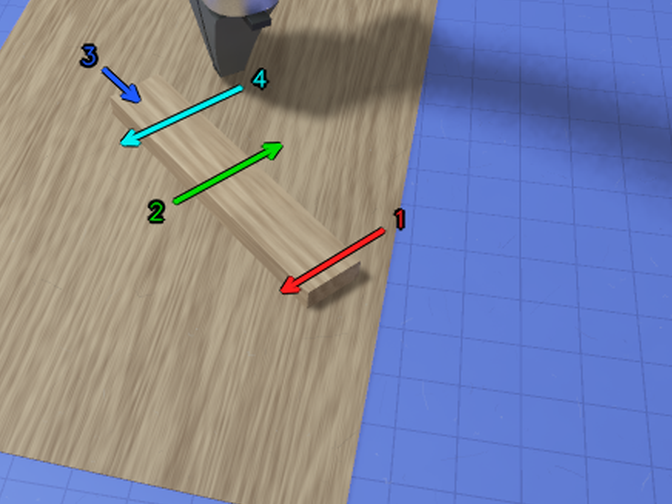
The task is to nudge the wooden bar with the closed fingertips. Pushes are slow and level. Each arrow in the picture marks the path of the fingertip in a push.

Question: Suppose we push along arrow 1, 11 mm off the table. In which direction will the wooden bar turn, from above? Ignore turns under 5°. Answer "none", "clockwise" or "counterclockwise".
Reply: clockwise

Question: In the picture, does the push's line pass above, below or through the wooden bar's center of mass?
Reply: Below it

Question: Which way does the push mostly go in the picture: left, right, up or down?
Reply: left

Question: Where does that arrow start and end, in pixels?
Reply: From (382, 230) to (283, 290)
